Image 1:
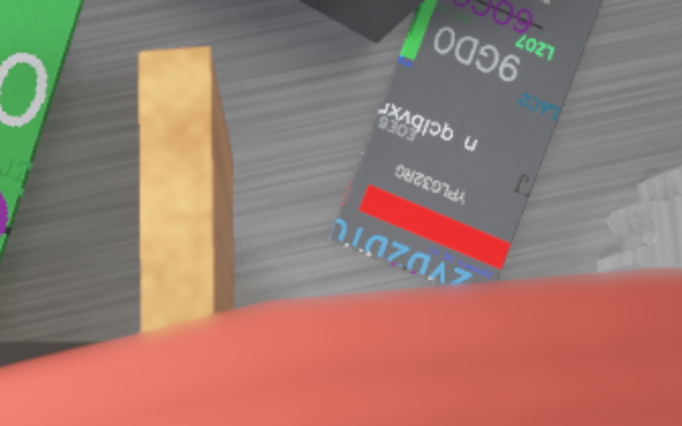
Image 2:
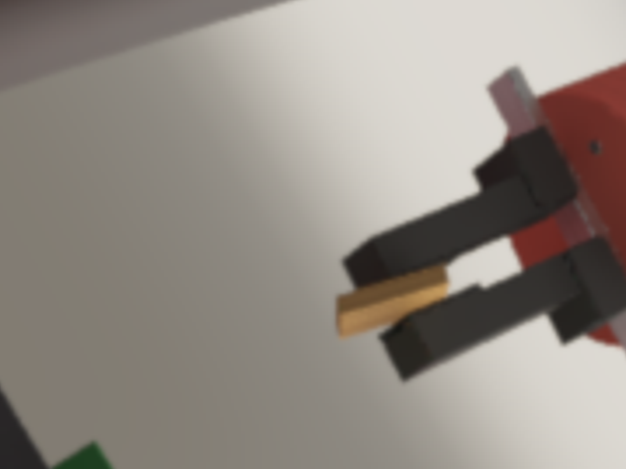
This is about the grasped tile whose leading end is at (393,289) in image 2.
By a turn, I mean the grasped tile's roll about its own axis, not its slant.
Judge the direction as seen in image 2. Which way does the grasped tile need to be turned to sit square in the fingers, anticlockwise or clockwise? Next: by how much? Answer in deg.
anticlockwise, 11°
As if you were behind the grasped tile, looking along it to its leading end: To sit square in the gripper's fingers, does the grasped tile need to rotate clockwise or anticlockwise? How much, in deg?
clockwise, 11°
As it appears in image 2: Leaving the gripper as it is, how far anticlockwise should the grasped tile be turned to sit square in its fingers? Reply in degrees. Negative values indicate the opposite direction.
11
